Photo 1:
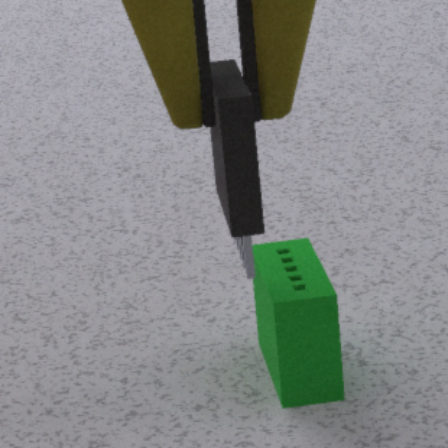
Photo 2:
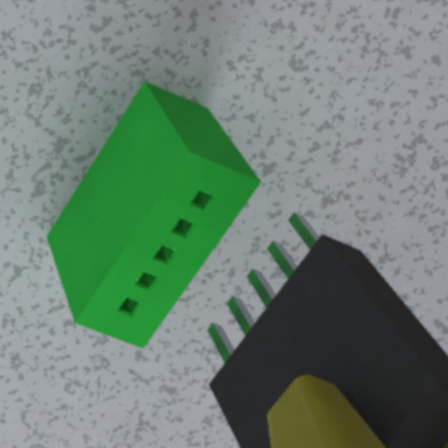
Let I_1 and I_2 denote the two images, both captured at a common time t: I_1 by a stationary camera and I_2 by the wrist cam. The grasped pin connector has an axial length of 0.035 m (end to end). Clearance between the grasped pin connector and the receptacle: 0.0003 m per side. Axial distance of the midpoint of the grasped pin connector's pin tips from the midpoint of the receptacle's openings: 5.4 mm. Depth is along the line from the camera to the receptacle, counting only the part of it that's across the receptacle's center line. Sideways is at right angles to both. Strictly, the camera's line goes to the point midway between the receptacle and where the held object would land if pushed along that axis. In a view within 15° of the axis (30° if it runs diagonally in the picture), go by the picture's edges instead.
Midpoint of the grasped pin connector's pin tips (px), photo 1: (244, 257)
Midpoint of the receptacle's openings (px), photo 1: (291, 268)
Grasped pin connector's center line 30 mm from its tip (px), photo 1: (229, 105)
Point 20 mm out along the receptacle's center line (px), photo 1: (283, 170)
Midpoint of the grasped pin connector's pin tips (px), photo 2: (253, 274)
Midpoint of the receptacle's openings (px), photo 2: (165, 254)
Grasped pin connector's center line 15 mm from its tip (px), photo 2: (301, 349)
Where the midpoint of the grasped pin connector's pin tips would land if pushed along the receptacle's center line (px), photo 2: (239, 250)
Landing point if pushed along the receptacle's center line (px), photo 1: (246, 284)

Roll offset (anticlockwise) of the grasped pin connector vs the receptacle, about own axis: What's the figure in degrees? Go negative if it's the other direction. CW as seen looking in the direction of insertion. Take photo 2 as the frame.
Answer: -1

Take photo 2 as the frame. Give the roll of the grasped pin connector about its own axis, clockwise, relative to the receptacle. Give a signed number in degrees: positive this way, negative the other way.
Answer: 1
